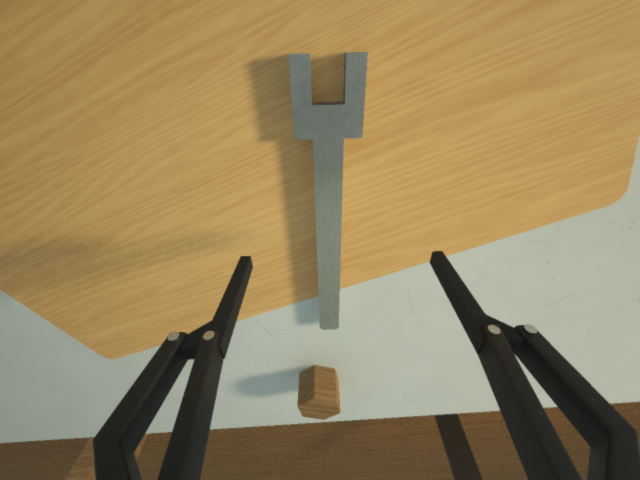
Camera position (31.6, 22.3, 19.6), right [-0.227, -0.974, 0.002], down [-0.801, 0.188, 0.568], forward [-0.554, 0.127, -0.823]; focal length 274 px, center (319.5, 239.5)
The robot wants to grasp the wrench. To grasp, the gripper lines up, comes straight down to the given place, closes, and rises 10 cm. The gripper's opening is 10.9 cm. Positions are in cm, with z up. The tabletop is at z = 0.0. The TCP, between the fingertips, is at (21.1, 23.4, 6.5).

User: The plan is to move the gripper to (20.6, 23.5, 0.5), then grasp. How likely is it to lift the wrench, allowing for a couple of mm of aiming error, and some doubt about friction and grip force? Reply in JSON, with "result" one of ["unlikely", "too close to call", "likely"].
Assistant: {"result": "likely"}
